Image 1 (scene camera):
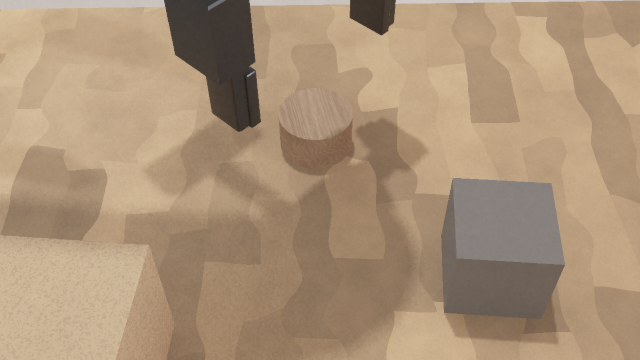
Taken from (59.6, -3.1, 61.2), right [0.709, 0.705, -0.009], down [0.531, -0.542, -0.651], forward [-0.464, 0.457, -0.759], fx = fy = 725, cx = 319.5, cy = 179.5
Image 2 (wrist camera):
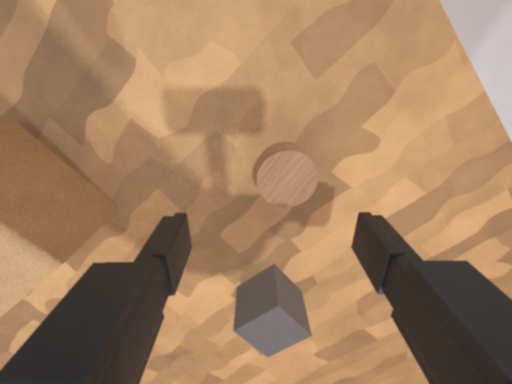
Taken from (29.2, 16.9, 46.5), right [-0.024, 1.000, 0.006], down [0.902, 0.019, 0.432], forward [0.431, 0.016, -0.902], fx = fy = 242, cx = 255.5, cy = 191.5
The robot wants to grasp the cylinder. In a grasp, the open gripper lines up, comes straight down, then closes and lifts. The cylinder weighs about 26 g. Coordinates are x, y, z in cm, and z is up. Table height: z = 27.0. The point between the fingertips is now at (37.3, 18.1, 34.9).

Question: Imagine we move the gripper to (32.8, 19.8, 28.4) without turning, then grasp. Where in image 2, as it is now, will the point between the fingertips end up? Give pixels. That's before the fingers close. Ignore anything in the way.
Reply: (291, 131)

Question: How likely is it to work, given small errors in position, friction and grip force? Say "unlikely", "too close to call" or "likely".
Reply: unlikely

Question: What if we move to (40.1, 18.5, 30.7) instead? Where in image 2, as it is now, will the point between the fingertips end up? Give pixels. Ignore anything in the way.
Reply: (271, 229)

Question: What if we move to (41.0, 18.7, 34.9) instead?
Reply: (277, 279)

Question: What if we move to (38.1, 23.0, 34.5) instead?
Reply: (351, 240)

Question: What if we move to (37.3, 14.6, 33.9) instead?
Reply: (214, 220)
